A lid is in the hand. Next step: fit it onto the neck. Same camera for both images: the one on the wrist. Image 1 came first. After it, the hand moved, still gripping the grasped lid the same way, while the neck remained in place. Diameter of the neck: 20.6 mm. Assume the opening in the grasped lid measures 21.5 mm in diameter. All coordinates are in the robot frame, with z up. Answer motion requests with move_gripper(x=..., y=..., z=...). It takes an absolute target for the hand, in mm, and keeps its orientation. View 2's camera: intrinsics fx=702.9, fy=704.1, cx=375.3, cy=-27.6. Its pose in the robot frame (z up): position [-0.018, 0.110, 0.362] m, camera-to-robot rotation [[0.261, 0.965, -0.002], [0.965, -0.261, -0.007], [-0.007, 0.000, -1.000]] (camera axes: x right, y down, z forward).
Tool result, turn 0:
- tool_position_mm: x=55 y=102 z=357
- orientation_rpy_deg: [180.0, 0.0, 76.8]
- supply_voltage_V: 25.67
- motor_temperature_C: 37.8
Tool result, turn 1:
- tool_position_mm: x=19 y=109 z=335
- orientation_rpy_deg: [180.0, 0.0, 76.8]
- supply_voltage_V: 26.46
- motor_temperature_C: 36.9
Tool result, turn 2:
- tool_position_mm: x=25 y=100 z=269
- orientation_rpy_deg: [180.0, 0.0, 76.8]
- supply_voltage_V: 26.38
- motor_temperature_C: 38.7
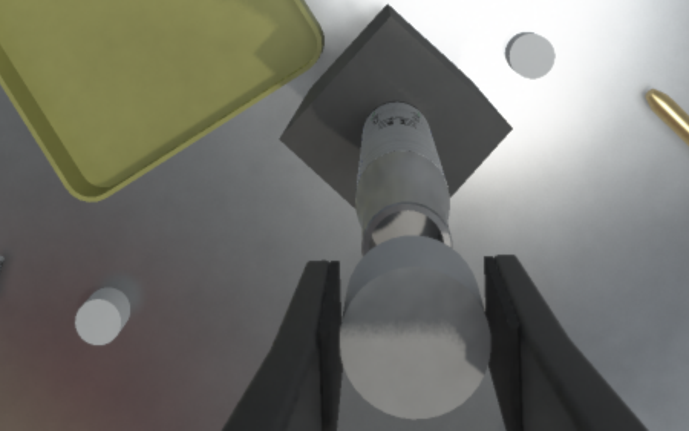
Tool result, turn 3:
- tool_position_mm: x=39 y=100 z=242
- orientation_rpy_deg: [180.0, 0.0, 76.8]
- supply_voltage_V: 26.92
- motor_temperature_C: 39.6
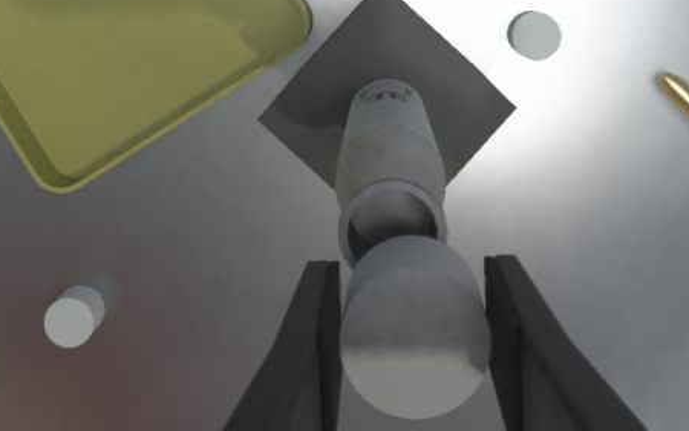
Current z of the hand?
242
